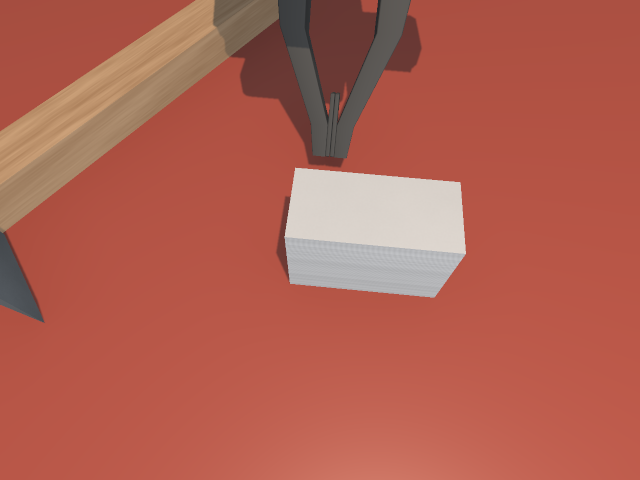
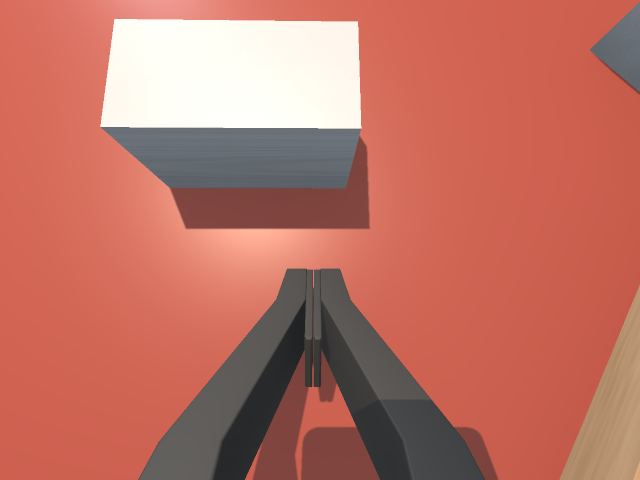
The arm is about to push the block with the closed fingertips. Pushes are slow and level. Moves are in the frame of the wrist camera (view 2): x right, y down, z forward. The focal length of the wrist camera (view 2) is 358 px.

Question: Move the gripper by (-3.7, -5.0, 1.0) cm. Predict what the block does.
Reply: It slides, and turns clockwise by about 20° (seen from above).
